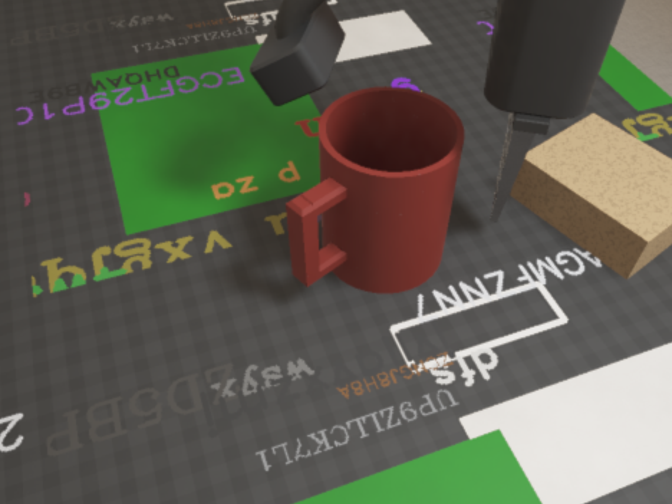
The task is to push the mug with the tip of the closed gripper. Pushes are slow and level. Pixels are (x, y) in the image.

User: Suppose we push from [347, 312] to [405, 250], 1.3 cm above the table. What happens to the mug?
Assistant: It slides, and turns counterclockwise by about 40° (seen from above).
